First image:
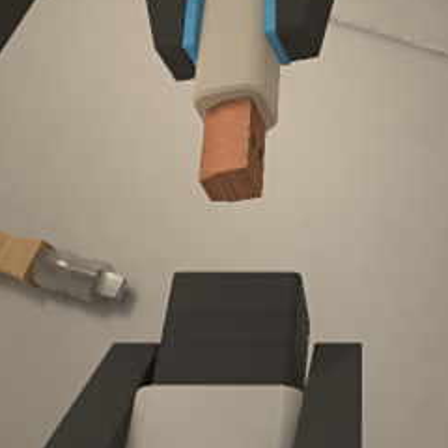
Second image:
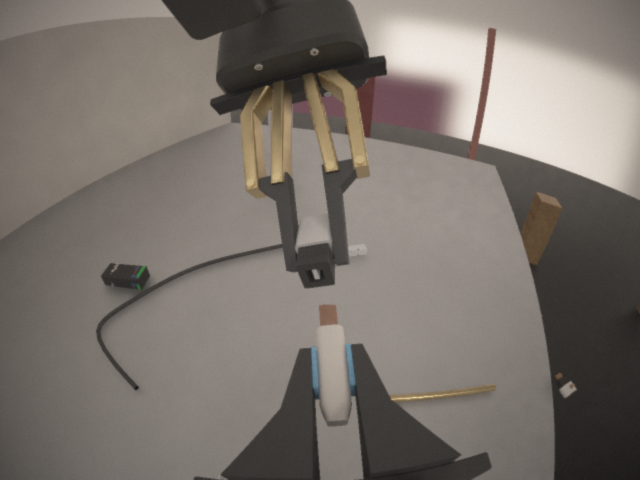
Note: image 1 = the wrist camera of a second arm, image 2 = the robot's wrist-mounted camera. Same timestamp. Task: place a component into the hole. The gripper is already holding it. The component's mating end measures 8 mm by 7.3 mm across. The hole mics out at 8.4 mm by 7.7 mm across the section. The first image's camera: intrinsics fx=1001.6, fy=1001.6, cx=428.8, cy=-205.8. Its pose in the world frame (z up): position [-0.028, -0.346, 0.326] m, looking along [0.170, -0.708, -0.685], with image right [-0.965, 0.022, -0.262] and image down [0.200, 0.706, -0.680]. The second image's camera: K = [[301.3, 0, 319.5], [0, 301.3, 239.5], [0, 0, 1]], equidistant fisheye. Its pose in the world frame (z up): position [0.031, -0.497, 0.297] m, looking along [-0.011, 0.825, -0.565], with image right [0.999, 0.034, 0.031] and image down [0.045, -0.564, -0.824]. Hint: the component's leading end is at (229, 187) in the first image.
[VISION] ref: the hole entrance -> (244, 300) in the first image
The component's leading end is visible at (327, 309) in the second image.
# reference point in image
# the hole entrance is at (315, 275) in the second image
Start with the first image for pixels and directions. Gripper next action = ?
Tilt the component's tail end 4° right and 3° towards the camera, pivoting on its tip. Twist it 10° counterclockwise, as seen from its tail end. Shift the component 4.1 mm right and 5.4 mm towards the camera. Then slide it straight in.
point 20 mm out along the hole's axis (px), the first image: (264, 153)
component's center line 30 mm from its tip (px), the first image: (243, 19)
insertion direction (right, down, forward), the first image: [0.00, 0.65, -0.76]
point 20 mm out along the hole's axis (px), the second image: (313, 309)
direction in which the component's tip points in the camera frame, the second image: [-0.05, -0.64, 0.76]
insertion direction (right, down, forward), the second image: [0.04, -0.63, 0.78]
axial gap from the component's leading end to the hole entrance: 17.4 mm
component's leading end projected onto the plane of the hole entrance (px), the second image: (328, 280)
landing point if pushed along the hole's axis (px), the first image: (208, 316)
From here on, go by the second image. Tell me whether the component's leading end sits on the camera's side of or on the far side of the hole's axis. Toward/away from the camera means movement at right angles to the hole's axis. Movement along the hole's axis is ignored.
far side
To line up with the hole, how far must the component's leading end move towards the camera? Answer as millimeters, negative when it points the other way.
3.0
